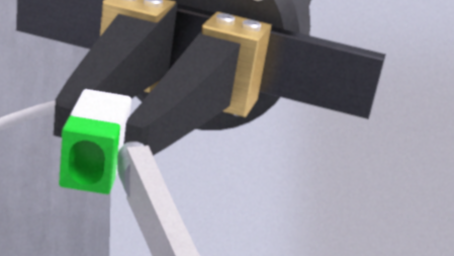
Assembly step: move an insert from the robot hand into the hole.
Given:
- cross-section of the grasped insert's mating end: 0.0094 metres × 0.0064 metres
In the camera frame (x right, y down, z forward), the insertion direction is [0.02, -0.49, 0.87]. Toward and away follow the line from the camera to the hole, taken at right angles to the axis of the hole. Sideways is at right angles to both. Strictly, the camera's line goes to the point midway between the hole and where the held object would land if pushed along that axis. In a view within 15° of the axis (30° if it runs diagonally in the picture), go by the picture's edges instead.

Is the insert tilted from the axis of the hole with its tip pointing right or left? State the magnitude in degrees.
Left, 20 degrees
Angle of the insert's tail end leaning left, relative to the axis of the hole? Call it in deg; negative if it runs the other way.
-20
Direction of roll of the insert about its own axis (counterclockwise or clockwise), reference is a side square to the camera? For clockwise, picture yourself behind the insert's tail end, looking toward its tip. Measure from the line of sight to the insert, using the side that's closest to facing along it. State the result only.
Clockwise
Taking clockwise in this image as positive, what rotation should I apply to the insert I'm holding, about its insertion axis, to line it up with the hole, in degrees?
+5°
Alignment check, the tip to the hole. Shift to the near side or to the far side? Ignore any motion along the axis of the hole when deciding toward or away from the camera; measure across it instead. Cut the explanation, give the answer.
Far side
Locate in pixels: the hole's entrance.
[86, 162]
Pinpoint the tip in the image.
[130, 158]
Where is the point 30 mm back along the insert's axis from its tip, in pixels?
[165, 235]
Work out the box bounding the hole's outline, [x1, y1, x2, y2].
[68, 140, 104, 184]
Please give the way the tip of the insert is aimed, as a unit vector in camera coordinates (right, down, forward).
[-0.33, -0.51, 0.79]
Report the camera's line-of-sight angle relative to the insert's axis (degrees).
30 degrees
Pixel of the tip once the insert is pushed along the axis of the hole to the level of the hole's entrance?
[133, 152]
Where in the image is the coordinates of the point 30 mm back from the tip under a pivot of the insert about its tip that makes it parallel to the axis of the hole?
[106, 232]
